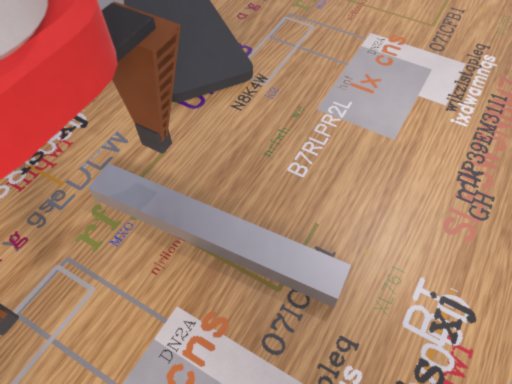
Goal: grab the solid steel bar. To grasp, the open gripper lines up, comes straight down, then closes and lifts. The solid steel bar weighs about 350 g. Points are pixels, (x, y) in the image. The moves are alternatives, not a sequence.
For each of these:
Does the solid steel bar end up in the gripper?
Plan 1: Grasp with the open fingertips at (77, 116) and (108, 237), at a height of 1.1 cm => No.
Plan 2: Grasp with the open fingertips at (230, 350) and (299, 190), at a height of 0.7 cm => Yes.
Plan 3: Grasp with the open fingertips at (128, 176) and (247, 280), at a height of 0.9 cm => No.
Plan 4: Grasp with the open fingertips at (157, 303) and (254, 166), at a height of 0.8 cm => Yes.
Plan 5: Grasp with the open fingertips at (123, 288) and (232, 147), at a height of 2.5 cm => No.
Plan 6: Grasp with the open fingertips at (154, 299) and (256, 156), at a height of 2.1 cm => No.
